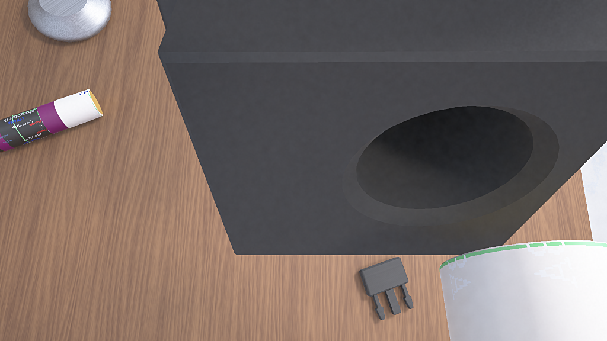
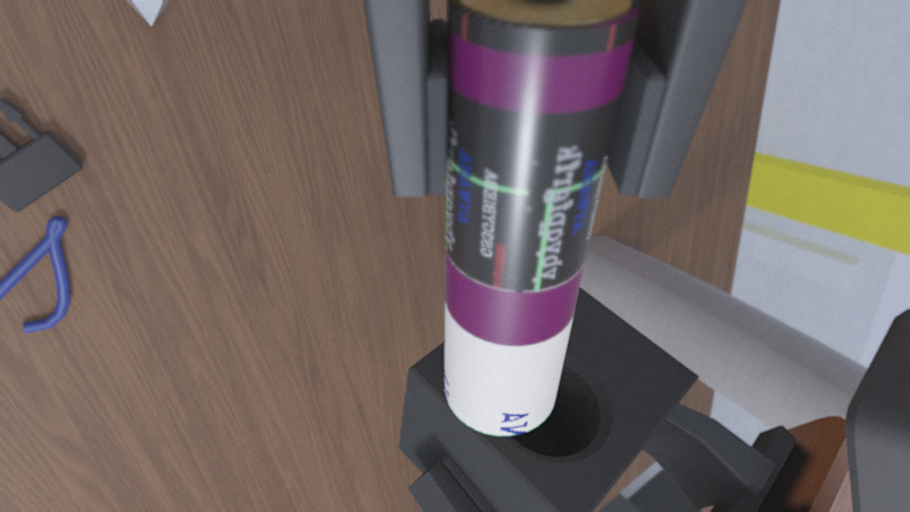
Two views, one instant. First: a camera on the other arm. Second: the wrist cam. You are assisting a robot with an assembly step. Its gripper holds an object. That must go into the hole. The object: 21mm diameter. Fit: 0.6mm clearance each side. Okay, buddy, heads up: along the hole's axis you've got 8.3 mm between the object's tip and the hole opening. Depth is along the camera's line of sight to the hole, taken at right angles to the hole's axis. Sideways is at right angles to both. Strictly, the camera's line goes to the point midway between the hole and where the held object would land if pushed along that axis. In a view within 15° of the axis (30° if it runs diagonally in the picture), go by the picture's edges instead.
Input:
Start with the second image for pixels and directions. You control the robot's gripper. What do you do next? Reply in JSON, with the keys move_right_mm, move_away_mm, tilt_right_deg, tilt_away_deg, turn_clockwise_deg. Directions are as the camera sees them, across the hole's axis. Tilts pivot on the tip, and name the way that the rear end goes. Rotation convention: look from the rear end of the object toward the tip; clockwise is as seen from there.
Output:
{"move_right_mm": 9.9, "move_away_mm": 7.8, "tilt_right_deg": 9, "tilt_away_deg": -4, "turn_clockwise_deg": 0}
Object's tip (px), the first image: (523, 260)
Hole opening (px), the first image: (443, 179)
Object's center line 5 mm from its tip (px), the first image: (533, 300)
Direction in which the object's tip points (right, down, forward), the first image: [0.01, -0.89, 0.45]
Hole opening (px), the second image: (550, 400)
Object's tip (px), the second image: (499, 388)
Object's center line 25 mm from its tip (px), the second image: (510, 292)
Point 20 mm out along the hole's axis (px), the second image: (578, 346)
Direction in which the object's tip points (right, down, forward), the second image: [-0.01, 0.77, 0.64]
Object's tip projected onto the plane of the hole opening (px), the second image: (492, 409)
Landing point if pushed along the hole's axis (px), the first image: (503, 206)

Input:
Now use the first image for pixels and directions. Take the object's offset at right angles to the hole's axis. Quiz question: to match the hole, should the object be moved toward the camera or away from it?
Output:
Toward it

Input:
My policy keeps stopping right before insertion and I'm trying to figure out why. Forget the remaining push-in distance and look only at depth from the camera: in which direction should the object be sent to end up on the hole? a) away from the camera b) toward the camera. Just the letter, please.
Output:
b
